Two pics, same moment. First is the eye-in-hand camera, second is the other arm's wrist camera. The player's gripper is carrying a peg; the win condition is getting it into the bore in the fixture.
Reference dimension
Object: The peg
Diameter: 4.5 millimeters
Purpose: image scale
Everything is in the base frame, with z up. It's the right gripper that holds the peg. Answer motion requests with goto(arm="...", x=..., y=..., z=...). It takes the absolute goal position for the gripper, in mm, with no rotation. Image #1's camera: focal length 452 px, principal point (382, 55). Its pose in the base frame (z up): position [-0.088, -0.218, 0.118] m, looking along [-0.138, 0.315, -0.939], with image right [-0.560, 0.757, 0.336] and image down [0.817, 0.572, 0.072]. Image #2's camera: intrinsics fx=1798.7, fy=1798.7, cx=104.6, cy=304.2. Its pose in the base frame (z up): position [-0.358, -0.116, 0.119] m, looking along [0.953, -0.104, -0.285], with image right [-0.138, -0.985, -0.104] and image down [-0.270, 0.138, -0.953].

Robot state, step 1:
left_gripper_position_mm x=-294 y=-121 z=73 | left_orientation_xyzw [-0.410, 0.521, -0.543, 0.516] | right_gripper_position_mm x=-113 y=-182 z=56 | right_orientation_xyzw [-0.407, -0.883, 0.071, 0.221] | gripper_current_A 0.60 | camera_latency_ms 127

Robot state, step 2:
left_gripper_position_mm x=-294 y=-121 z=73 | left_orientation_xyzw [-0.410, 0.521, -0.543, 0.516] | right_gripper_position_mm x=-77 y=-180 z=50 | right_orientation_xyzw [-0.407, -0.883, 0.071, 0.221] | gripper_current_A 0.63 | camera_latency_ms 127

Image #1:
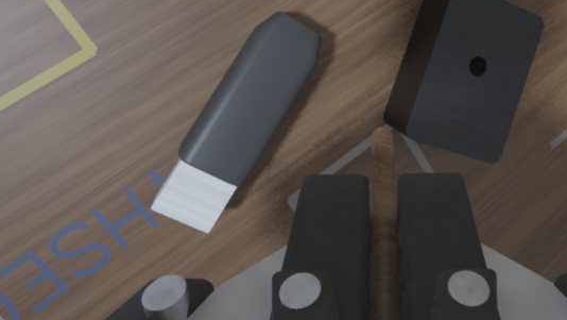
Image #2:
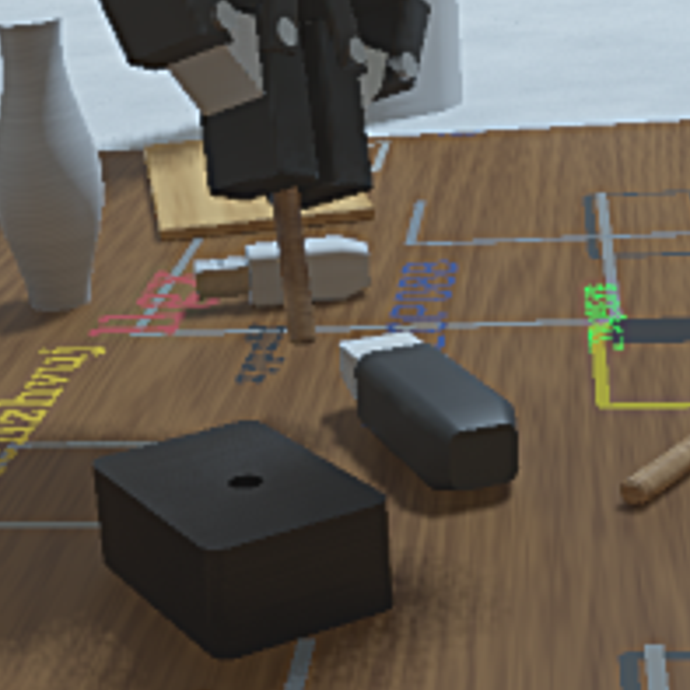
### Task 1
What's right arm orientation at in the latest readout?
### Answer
[-0.407, -0.883, 0.071, 0.221]
